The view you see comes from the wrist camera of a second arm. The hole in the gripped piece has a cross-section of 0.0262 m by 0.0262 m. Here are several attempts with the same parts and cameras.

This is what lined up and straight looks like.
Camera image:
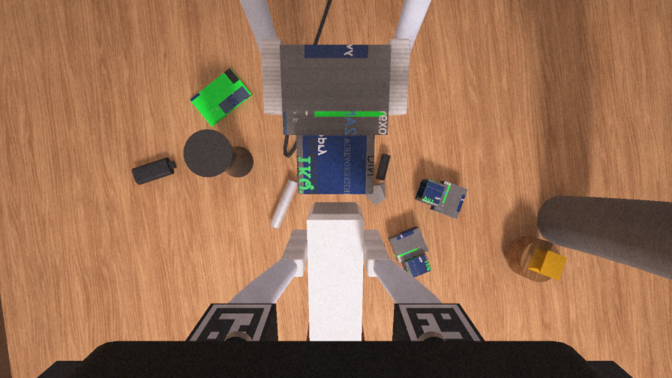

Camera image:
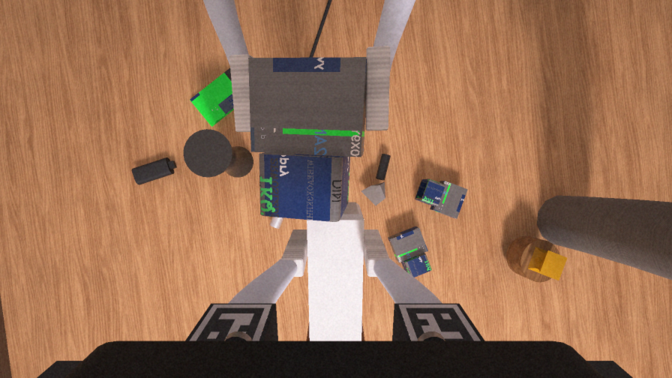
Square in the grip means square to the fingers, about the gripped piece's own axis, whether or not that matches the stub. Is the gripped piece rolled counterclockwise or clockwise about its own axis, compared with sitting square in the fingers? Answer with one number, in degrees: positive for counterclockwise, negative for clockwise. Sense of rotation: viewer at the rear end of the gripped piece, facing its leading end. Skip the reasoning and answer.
0.0

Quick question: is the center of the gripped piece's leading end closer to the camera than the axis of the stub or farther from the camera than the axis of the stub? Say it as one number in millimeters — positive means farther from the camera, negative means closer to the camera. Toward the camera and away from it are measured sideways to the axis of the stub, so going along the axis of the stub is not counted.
-10

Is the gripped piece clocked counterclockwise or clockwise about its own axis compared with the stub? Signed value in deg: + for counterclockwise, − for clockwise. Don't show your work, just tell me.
-9.2

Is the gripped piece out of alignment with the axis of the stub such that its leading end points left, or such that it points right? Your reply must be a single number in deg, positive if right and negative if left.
-2.0

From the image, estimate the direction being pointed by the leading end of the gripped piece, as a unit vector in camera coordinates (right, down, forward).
[-0.04, 0.98, 0.20]

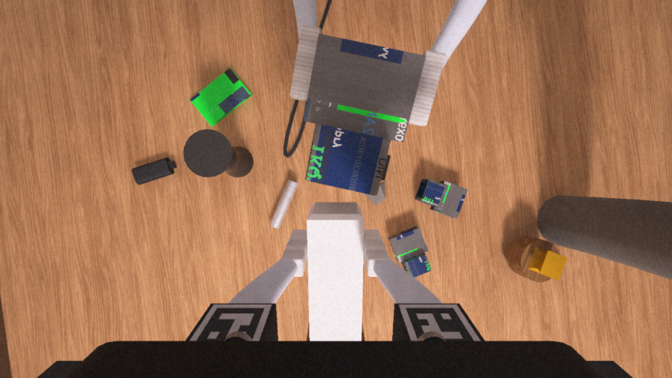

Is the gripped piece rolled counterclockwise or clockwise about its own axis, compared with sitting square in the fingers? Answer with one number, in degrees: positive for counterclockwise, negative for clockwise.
0.0

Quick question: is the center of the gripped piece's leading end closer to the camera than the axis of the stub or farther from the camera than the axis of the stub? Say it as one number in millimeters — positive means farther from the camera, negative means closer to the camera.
3

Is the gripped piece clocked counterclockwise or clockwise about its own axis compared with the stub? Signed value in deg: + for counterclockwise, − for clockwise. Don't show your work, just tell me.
-3.7

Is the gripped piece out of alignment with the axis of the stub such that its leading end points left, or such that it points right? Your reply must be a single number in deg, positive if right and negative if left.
-11.9

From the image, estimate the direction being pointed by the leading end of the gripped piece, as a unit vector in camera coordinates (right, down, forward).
[-0.21, 0.96, 0.21]

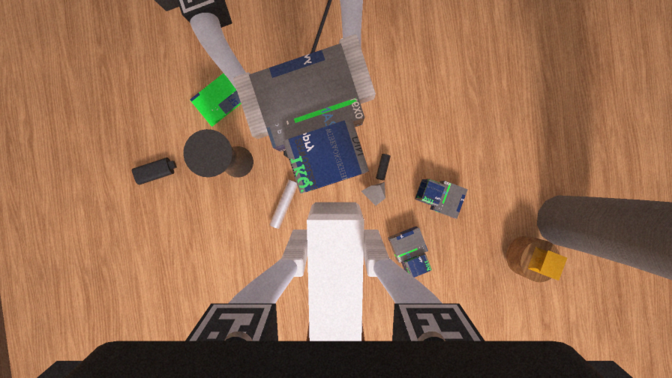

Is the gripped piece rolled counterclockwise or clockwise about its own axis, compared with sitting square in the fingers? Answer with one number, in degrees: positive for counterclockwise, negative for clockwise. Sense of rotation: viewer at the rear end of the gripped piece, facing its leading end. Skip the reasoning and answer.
1.6

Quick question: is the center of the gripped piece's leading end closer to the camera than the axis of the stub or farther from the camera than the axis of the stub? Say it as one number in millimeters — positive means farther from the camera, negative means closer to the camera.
5

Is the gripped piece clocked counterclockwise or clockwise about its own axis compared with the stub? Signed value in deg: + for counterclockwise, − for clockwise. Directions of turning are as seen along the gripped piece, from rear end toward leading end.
0.4

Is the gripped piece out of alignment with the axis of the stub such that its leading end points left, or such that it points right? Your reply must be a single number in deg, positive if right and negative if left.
18.0

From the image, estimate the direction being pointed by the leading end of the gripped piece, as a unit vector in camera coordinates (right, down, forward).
[0.31, 0.95, 0.02]

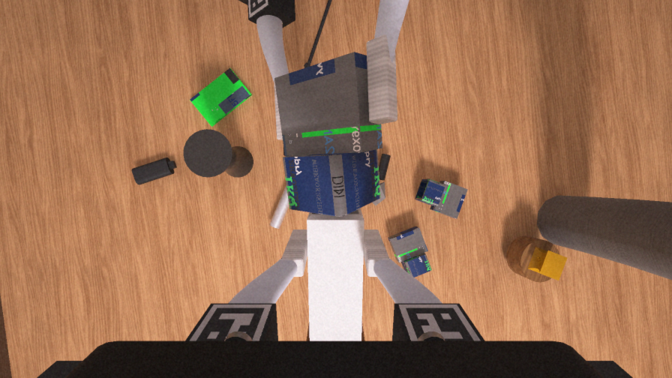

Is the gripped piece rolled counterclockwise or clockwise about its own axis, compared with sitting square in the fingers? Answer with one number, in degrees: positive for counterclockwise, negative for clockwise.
-0.7

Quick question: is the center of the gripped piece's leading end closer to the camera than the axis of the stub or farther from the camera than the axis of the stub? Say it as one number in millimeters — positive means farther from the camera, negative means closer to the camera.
-2

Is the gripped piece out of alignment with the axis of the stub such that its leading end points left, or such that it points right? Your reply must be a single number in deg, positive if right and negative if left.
5.6

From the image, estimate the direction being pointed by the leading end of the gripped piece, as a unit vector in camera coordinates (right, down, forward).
[0.10, 0.97, 0.20]

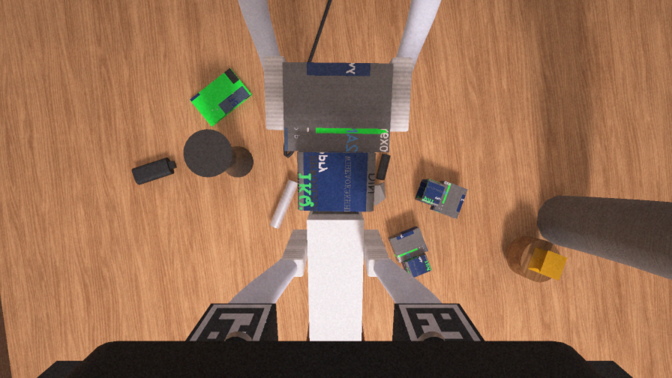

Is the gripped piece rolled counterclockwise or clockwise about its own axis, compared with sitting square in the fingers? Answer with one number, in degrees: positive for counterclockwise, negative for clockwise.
0.0

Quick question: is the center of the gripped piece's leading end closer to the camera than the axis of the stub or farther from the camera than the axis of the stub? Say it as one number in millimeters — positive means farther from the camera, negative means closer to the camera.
-2

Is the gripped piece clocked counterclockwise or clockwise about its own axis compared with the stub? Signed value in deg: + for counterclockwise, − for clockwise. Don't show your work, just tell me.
-0.6

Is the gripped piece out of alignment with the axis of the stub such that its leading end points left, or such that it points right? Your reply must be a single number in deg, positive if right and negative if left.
-0.8

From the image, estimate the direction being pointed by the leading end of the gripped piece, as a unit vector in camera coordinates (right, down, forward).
[-0.01, 0.98, 0.19]

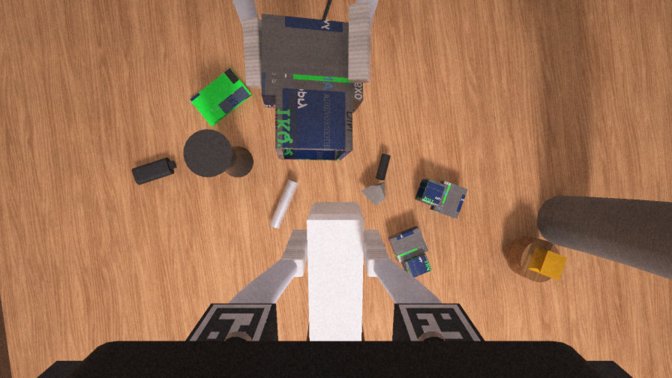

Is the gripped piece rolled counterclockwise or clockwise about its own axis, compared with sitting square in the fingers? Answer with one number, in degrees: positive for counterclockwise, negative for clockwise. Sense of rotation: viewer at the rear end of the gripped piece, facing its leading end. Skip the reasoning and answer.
24.9

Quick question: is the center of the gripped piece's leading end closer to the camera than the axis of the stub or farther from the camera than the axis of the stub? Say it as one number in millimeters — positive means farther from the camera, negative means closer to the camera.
1

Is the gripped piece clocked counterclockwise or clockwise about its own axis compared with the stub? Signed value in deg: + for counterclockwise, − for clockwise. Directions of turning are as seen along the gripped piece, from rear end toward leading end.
9.0

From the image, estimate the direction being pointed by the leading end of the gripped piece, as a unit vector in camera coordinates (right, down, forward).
[0.00, 1.00, -0.04]

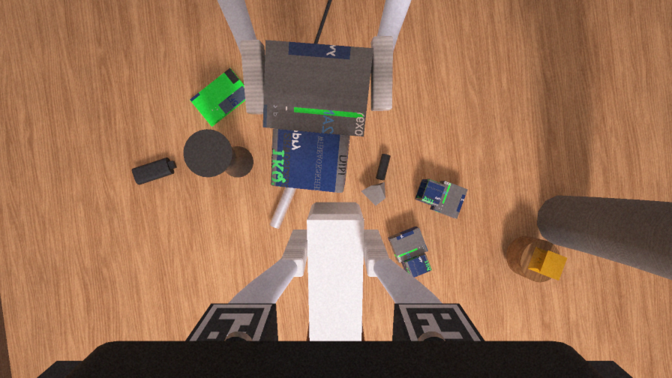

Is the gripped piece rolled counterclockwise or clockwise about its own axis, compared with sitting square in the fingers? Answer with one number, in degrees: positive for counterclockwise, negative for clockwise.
-4.0

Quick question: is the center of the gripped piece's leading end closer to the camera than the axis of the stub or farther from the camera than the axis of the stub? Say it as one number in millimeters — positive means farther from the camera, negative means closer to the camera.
4

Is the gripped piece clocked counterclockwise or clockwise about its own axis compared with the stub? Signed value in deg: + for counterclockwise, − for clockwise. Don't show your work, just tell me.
-4.0

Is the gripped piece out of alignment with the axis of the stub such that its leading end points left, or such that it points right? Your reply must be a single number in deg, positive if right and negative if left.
-5.1

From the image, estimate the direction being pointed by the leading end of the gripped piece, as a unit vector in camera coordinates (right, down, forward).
[-0.09, 0.97, 0.21]
